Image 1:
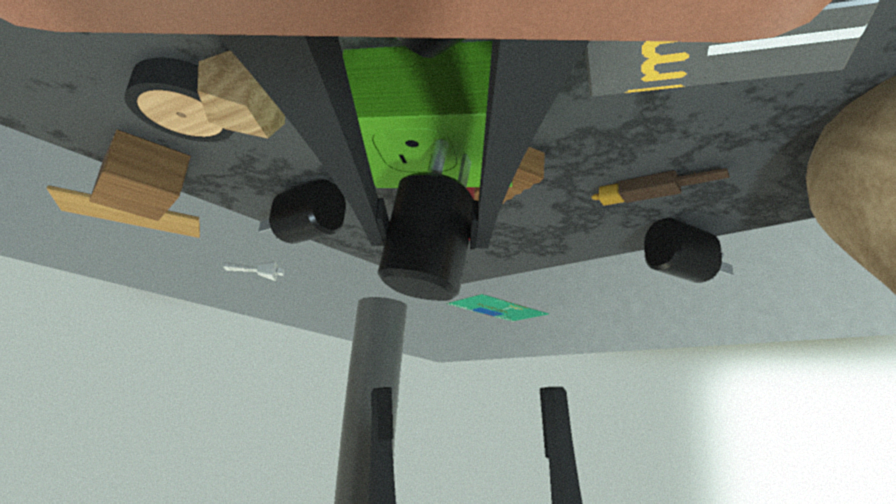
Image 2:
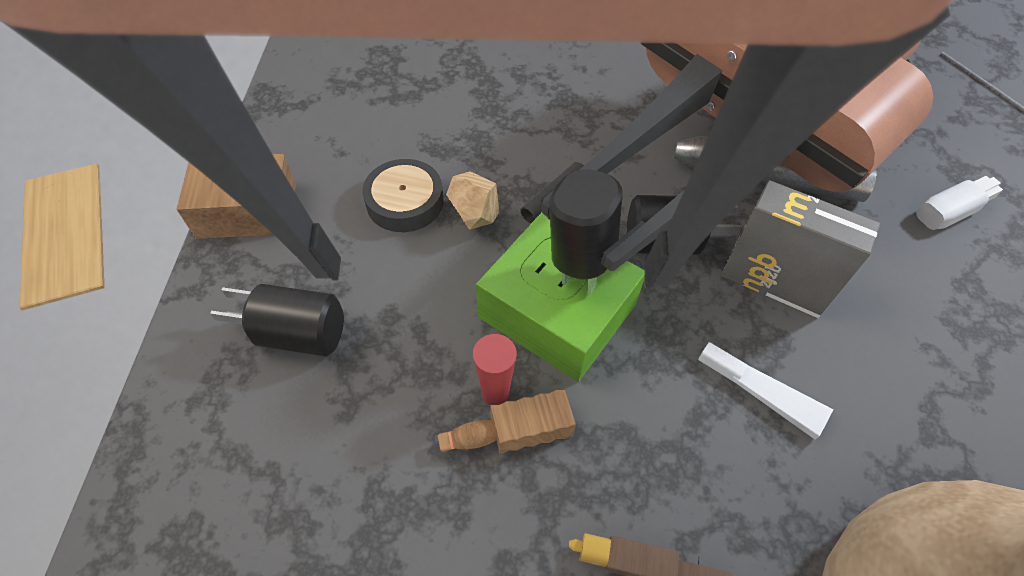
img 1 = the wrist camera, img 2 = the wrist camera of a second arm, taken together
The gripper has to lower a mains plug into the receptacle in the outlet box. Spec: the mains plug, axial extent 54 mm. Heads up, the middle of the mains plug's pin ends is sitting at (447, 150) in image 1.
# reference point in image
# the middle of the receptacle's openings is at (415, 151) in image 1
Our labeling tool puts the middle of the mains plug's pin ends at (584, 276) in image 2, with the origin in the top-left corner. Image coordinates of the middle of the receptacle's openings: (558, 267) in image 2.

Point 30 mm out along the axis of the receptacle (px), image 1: (407, 224)
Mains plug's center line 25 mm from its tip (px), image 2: (584, 241)
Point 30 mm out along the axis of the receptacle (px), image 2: (563, 227)
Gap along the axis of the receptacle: 0.8 mm
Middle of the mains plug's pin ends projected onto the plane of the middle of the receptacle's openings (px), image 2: (583, 277)
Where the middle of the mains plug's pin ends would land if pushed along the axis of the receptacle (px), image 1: (447, 148)

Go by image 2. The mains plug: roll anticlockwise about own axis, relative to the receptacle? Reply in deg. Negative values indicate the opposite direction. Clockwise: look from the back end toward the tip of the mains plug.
+7.9

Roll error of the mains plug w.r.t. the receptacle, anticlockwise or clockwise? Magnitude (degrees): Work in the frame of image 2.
7.9° anticlockwise

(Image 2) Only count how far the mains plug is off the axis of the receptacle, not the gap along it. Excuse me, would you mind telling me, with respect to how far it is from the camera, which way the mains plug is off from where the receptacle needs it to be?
Too near the camera

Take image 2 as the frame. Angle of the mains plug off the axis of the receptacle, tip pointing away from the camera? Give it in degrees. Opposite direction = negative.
-2.3

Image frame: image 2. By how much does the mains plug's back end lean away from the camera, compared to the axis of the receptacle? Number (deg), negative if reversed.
+2.3

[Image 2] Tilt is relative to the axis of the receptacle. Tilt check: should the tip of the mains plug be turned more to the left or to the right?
left

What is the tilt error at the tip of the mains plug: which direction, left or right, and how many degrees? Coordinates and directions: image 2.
Right, 5.6°

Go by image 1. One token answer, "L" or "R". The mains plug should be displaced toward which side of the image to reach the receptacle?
L

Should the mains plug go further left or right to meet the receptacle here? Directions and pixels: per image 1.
left
